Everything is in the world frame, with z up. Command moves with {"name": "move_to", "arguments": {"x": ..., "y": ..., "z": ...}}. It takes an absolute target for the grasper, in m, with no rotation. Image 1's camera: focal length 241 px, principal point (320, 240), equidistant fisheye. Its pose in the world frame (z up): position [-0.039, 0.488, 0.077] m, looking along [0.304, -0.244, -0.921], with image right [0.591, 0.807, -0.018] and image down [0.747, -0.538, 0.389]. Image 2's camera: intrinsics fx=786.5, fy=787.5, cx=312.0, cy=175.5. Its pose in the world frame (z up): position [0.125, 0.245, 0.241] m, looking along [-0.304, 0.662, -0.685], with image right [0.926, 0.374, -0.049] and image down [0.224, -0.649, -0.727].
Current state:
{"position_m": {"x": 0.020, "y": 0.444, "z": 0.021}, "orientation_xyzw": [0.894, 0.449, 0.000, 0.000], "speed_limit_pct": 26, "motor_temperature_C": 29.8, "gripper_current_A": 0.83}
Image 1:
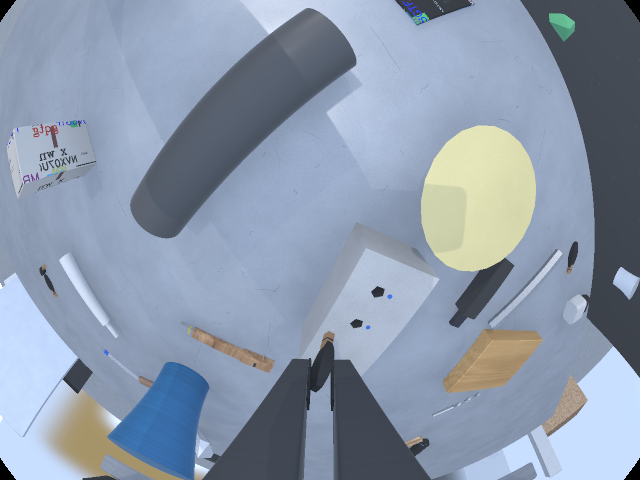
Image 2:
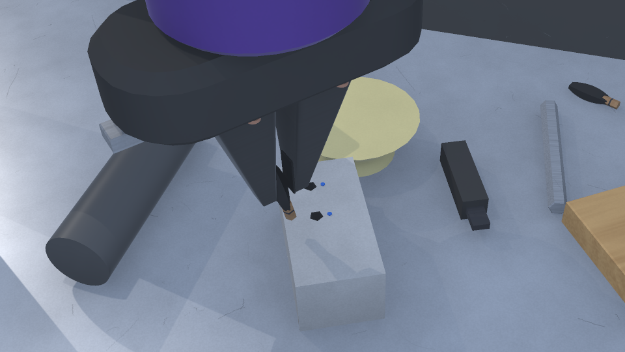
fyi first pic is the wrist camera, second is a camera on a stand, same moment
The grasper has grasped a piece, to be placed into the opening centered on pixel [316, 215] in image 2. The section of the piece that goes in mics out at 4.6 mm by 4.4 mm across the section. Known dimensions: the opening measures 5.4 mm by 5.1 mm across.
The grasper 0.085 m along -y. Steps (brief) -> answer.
Now at {"x": 0.020, "y": 0.444, "z": 0.021}
Move by {"x": 0.000, "y": -0.085, "z": 0.000}
x: 0.020 + 0.000 = 0.020
y: 0.444 - 0.085 = 0.359
z: 0.021 + 0.000 = 0.021
=> {"name": "move_to", "arguments": {"x": 0.020, "y": 0.359, "z": 0.021}}

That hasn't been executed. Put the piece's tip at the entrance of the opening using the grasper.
{"name": "move_to", "arguments": {"x": 0.027, "y": 0.454, "z": 0.014}}
